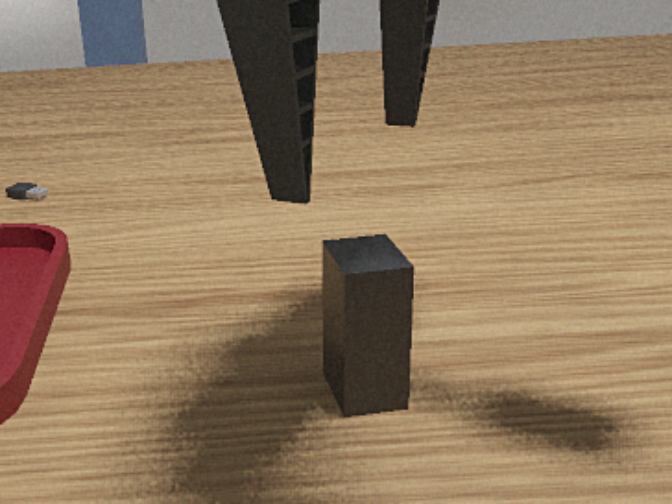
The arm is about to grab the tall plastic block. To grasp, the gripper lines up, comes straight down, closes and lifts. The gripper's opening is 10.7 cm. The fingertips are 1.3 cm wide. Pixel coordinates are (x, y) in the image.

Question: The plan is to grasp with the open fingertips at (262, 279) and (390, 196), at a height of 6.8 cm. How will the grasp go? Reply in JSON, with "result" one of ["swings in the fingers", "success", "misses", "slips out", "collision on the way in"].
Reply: {"result": "misses"}
